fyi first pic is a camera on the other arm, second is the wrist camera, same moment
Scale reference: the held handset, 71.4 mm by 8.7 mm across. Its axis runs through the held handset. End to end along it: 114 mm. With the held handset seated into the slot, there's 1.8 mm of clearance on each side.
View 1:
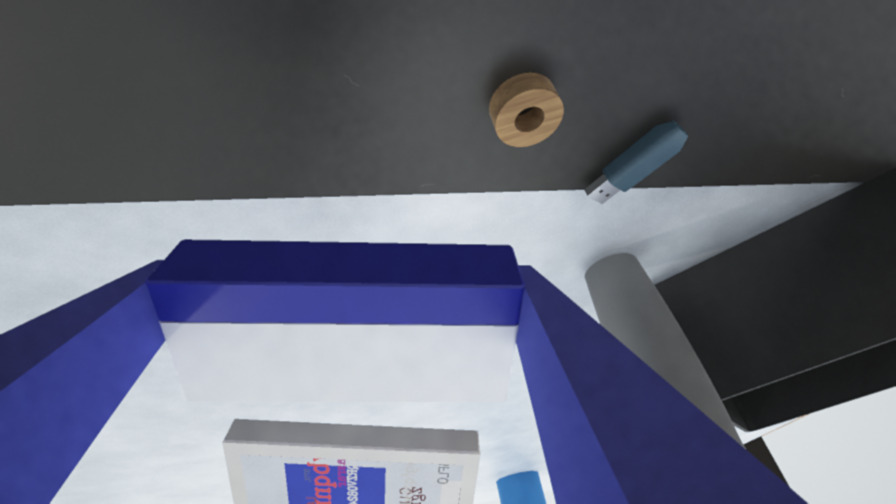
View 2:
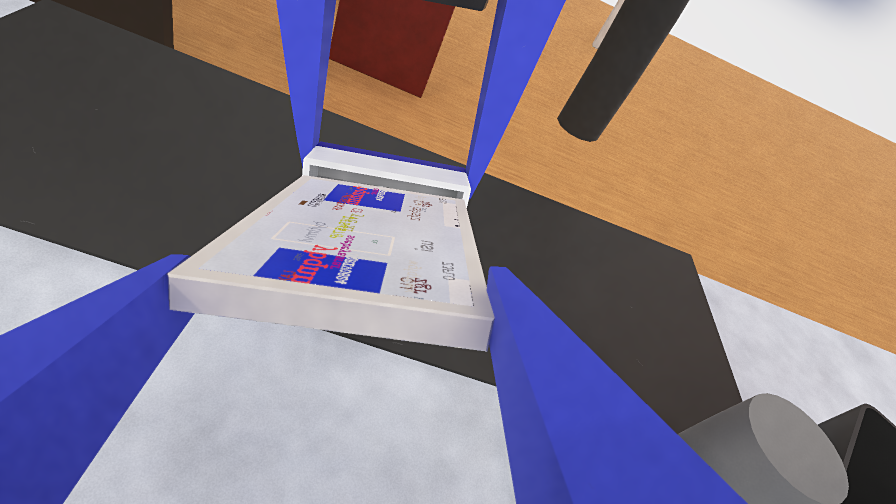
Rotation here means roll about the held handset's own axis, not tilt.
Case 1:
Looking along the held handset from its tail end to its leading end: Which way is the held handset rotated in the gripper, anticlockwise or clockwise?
clockwise

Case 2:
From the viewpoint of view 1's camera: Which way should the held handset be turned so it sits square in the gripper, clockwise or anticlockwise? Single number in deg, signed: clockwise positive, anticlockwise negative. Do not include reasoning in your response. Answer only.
5.9
